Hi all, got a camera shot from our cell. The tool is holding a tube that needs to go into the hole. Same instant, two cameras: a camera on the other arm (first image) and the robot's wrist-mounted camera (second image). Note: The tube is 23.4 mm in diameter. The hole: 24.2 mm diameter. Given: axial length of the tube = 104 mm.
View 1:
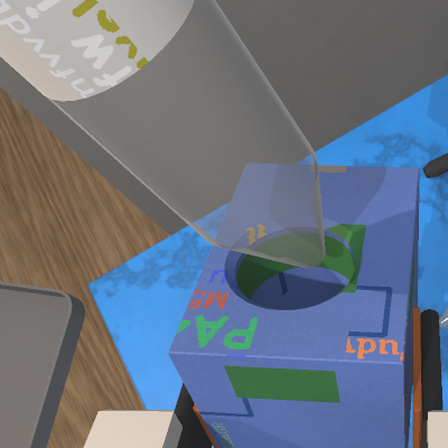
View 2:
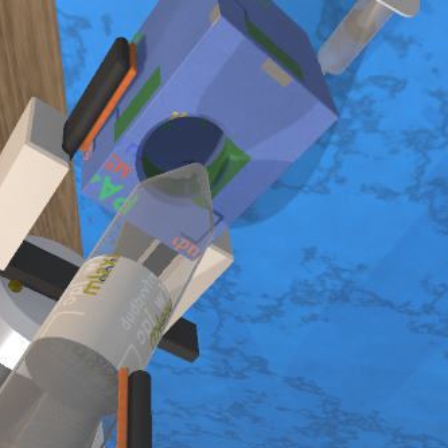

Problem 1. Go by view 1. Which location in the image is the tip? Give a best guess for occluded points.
[312, 255]

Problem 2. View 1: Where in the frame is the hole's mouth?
[294, 259]

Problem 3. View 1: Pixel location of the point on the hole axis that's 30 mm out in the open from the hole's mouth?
[264, 118]

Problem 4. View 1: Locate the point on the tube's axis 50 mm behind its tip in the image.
[125, 38]

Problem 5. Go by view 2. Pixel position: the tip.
[197, 172]

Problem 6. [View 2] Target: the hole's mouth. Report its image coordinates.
[186, 162]

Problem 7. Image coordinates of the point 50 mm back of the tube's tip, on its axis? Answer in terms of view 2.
[127, 291]

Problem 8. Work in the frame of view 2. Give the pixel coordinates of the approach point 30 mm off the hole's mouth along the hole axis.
[194, 231]

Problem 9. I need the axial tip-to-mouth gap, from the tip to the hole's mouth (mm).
1.2 mm

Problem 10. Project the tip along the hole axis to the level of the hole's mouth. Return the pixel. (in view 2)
[197, 170]

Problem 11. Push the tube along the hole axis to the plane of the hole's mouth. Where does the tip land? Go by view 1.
[312, 260]

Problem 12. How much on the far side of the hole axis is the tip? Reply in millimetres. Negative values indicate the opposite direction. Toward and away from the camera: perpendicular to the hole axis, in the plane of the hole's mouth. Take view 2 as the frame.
2.8

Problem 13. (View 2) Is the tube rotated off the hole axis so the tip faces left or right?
Right

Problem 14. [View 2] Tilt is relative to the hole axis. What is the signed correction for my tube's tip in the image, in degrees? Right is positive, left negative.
-23°

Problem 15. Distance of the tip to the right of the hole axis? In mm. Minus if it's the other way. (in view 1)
3.6

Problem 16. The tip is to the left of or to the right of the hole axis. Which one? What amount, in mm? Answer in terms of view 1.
Right, 3.6 mm

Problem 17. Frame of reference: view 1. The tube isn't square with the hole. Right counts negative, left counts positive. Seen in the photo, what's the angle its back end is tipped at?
21°

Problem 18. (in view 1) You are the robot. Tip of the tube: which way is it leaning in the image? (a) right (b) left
a
